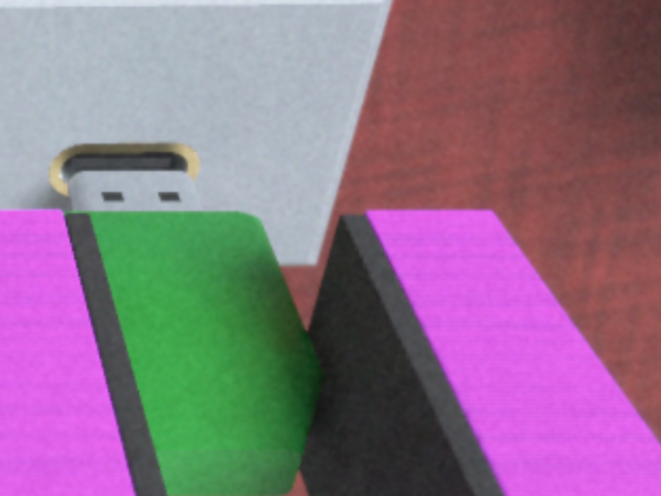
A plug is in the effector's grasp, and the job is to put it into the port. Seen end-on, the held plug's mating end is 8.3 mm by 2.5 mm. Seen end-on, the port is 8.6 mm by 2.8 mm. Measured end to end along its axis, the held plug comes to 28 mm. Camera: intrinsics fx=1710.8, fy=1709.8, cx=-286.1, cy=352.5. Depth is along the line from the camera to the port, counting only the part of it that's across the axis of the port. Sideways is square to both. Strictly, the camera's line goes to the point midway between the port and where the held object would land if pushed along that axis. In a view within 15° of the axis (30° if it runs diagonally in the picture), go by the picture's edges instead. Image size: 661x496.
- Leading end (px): (129, 184)
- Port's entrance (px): (124, 169)
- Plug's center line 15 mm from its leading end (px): (173, 324)
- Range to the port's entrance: 11.9 cm
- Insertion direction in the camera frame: [-0.01, -0.66, 0.75]
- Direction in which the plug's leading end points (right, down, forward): [0.01, -0.64, 0.77]
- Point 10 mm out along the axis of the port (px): (154, 261)
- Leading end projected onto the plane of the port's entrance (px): (124, 169)

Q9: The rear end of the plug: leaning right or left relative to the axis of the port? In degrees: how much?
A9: 1° left

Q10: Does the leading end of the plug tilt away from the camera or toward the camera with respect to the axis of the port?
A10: Away

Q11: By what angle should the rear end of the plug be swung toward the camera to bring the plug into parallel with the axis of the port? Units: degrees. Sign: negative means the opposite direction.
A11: -2

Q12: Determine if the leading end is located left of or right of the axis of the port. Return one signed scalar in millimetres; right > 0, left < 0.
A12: 0

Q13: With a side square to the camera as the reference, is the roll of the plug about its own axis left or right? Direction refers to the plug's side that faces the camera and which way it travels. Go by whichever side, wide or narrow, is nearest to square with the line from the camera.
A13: Right
